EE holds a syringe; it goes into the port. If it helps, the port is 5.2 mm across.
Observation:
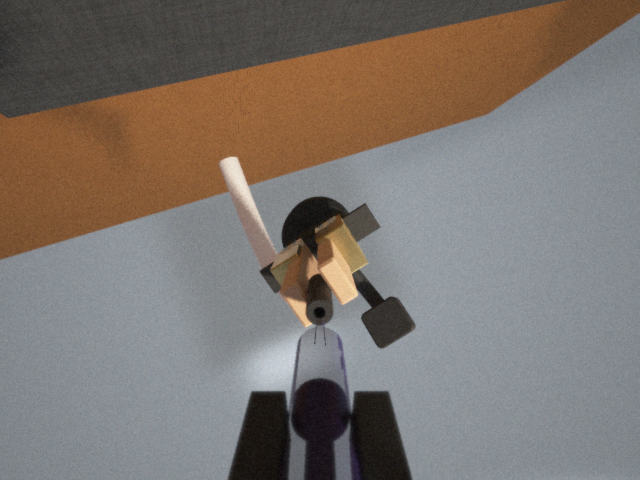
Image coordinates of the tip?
[320, 322]
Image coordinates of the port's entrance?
[319, 312]
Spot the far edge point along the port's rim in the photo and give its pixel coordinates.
[319, 318]
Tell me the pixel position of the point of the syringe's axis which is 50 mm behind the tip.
[320, 410]
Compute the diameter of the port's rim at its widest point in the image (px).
12 px
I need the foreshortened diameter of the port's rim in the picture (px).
12 px
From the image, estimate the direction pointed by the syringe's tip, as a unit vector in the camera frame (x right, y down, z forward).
[0.00, -0.19, 0.98]
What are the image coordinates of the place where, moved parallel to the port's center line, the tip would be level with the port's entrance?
[320, 311]
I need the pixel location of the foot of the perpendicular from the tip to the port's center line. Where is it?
[319, 323]
